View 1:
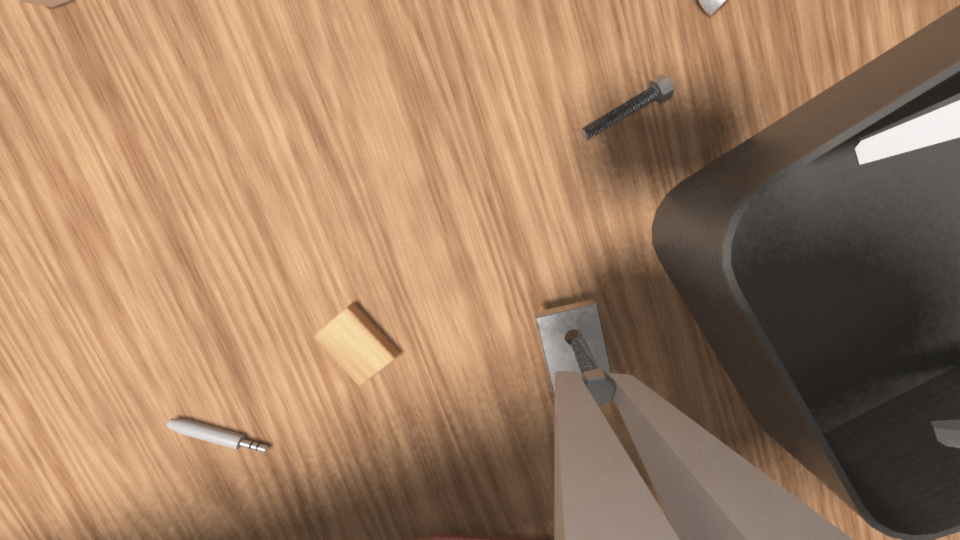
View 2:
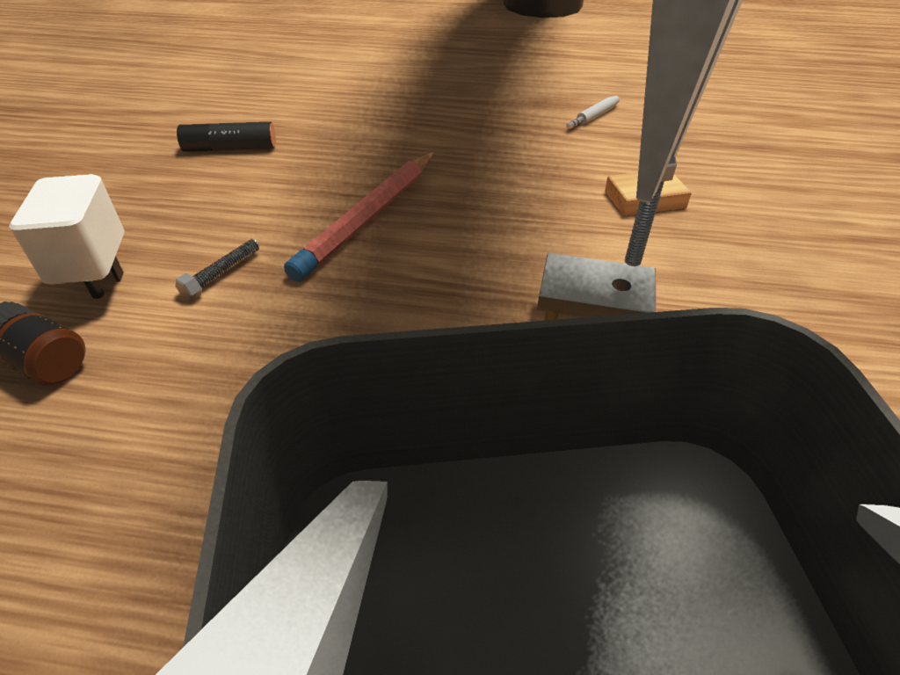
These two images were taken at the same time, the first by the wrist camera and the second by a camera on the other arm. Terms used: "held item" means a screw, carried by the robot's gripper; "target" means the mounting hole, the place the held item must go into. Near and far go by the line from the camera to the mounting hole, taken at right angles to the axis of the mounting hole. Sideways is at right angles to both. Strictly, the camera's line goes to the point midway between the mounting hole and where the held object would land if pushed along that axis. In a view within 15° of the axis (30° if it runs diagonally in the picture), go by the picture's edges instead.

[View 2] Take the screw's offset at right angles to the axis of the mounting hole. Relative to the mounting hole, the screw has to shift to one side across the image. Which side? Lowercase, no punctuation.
left
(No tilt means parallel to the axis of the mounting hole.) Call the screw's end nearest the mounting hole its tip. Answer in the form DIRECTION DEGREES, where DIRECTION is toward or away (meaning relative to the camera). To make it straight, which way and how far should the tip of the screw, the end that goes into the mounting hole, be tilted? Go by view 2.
away 3
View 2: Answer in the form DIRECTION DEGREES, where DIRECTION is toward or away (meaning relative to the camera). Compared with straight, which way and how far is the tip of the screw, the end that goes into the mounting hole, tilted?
toward 3
